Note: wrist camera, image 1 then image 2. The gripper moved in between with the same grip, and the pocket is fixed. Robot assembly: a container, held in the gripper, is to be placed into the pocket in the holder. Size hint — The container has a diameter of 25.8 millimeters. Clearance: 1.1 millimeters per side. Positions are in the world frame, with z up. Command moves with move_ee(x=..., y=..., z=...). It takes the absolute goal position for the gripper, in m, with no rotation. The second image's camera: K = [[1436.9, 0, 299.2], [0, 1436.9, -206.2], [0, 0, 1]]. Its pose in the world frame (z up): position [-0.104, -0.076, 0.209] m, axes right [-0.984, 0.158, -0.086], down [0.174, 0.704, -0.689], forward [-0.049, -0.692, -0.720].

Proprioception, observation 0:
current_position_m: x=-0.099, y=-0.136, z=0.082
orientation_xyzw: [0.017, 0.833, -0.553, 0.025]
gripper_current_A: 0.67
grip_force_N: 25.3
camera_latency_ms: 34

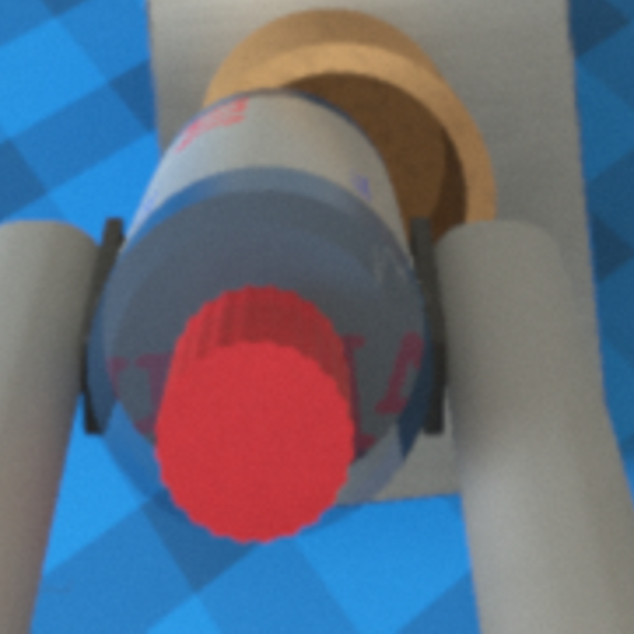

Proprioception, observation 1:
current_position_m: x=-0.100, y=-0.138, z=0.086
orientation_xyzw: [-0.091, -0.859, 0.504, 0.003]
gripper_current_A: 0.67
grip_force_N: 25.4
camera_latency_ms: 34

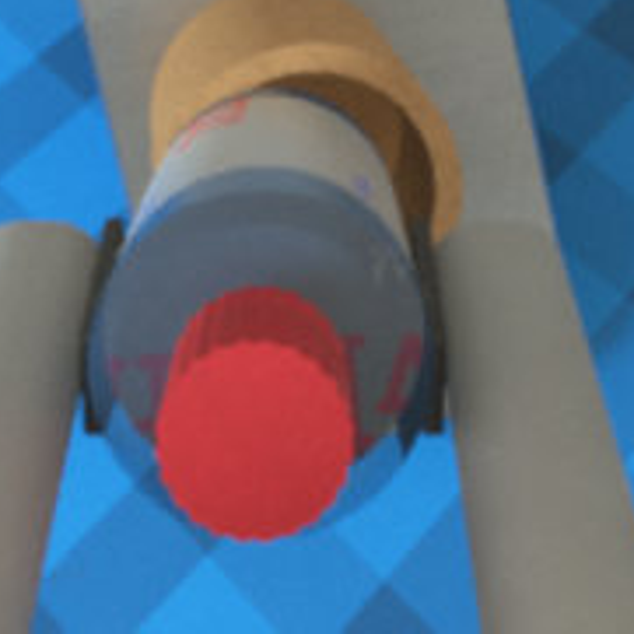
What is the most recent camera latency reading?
34 ms

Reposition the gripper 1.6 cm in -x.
move_ee(x=-0.116, y=-0.138, z=0.086)
